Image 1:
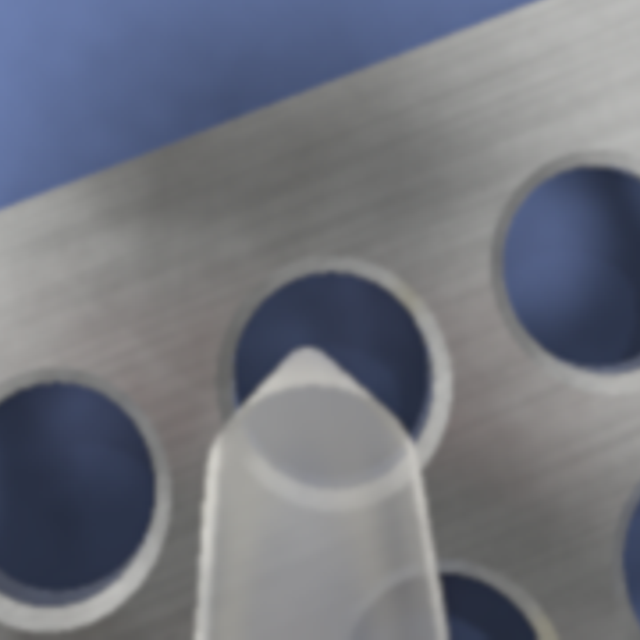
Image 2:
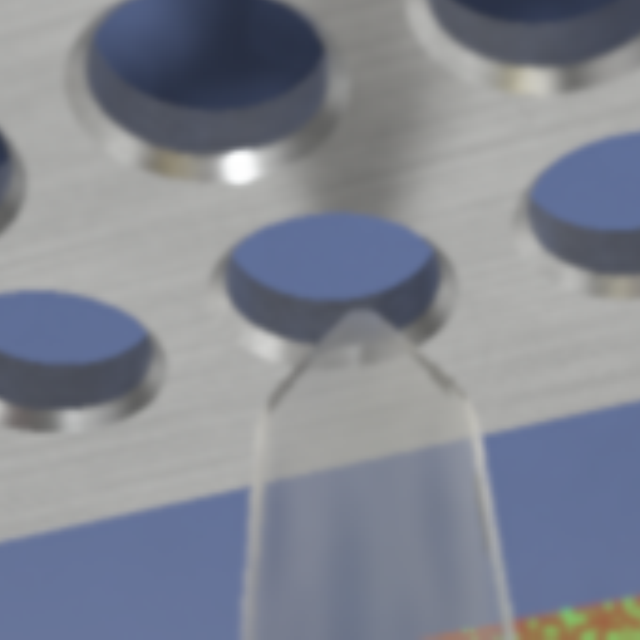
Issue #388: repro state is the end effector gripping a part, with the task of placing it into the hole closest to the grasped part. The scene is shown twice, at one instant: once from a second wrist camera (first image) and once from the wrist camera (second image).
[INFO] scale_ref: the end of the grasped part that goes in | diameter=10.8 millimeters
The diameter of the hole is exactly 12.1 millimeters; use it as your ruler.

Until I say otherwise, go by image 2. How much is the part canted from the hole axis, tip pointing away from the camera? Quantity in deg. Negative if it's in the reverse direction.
24

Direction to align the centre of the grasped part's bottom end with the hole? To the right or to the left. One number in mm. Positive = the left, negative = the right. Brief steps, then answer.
Tip at (361, 332), hole at (333, 295)
Gap along the axis ≈ 1.8 mm
Pushed straight in, it lands at (360, 304)
Its miss has a component of 27.5 px to the right
Scale that way ≈ 18.19 px/mm
Offset = 27.5 / 18.19 = 1.5 mm
=> 1.5

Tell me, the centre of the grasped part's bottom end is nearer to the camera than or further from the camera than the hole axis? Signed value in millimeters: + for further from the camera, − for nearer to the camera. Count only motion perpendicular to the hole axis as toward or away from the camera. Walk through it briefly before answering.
Tip at (361, 332), hole at (333, 295)
Gap along the axis ≈ 1.8 mm
Pushed straight in, it lands at (360, 304)
Its miss has a component of 9.8 px further from the camera
Scale that way ≈ 11.24 px/mm
Offset = 9.8 / 11.24 = 0.9 mm
=> 0.9
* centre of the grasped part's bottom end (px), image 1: (307, 370)
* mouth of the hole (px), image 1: (333, 380)
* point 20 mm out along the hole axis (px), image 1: (350, 454)
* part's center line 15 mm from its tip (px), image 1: (316, 557)
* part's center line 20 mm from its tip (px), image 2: (375, 613)
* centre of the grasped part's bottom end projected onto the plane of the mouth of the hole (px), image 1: (307, 365)

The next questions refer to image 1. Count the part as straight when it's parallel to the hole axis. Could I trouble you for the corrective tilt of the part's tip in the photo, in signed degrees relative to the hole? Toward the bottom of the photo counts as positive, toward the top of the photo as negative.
+24°

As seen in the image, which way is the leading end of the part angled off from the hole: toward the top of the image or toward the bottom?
top
